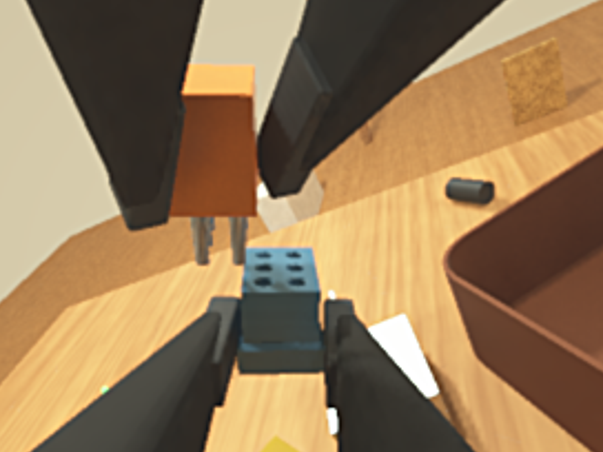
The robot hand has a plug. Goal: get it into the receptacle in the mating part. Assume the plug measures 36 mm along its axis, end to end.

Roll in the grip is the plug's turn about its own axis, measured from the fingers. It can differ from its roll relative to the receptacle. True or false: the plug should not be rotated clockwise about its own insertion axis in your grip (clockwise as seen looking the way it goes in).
True
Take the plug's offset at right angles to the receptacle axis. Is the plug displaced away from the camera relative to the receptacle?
No
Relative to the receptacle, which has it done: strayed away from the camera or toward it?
toward
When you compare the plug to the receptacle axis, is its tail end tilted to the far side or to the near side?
near side
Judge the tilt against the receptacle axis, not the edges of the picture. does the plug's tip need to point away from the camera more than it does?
no
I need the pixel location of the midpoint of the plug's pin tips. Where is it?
(223, 244)
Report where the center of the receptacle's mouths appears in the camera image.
(280, 267)
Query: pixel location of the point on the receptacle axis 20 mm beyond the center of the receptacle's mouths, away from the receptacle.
(279, 189)
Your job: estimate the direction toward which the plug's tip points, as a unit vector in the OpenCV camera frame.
[-0.03, 0.80, 0.60]
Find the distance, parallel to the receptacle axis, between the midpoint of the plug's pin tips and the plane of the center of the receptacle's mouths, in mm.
8 mm
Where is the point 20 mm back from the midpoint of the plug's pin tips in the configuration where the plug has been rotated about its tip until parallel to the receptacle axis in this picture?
(217, 157)
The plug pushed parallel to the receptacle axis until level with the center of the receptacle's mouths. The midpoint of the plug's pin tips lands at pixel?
(225, 275)
